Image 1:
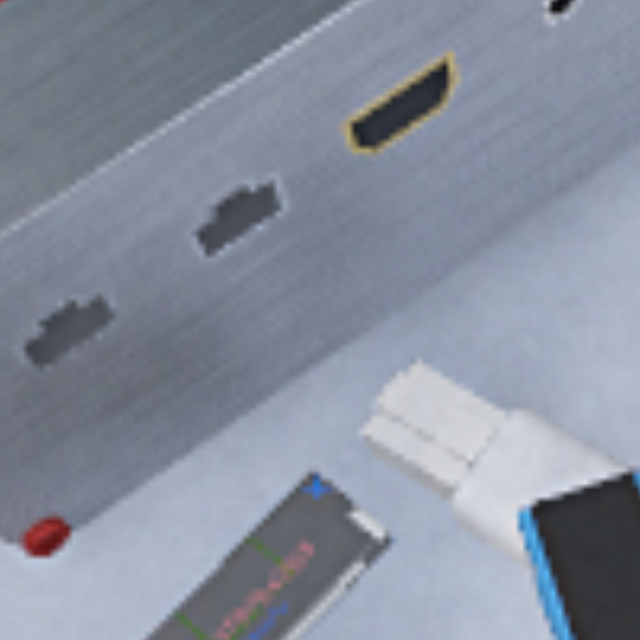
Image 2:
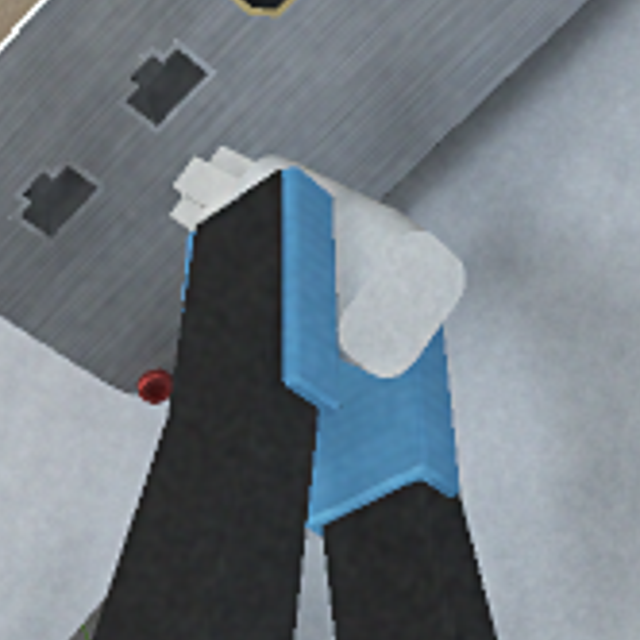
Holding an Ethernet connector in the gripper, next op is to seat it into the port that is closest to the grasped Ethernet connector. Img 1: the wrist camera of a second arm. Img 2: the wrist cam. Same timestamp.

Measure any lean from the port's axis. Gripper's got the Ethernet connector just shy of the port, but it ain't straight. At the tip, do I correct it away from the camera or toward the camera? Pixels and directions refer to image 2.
Toward

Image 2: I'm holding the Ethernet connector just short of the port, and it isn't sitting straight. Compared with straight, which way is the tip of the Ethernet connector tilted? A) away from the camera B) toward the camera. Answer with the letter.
A

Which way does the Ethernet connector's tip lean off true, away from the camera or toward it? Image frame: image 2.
Away

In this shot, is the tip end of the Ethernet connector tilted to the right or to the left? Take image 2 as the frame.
It's tilted to the left.
